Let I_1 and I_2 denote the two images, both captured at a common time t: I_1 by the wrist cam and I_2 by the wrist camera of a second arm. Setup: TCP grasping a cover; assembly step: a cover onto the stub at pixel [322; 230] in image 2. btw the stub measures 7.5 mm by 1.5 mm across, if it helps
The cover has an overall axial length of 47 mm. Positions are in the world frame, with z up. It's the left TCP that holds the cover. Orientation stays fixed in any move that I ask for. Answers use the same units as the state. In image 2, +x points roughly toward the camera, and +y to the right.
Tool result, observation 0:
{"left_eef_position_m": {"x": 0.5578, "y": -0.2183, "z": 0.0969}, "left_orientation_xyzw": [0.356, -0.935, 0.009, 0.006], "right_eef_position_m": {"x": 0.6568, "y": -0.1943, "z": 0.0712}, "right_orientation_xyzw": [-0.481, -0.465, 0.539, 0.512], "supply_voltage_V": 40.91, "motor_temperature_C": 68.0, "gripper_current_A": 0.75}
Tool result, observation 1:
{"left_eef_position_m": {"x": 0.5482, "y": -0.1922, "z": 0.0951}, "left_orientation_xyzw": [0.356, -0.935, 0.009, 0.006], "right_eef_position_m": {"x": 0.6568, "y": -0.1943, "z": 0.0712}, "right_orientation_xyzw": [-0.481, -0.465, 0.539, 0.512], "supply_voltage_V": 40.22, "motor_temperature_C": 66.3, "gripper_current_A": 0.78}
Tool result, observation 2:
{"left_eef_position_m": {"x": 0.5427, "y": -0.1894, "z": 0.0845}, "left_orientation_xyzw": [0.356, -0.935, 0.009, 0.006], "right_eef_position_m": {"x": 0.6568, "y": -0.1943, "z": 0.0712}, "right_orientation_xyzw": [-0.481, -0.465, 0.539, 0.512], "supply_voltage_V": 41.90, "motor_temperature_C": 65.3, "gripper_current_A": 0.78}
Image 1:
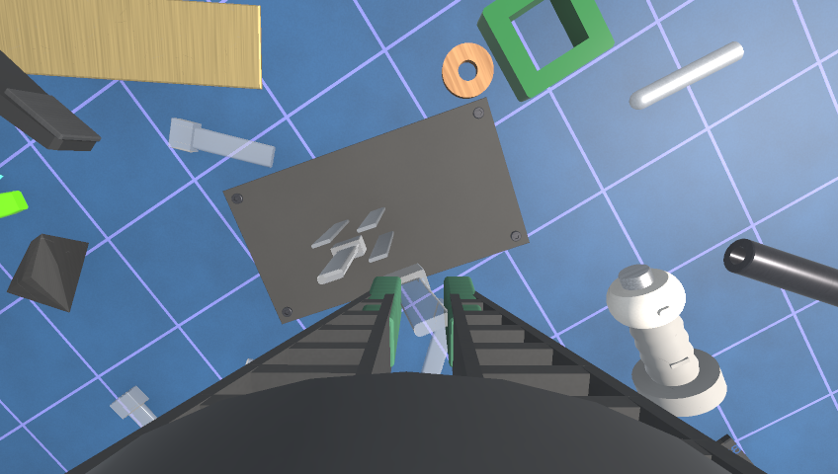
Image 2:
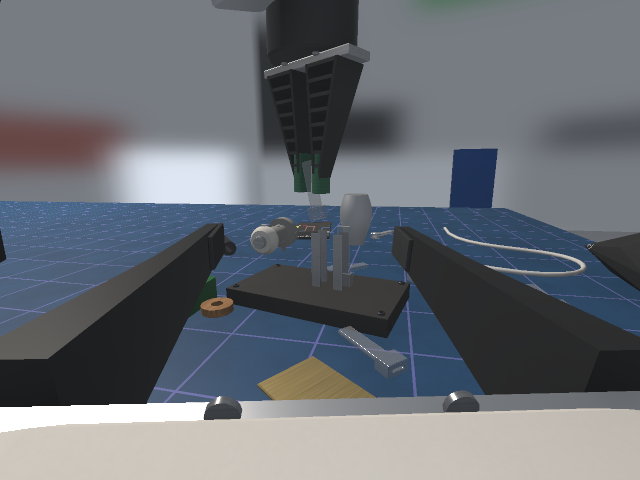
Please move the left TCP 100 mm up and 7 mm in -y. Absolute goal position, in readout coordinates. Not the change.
{"x": 0.5427, "y": -0.1964, "z": 0.1845}

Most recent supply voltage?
41.90 V
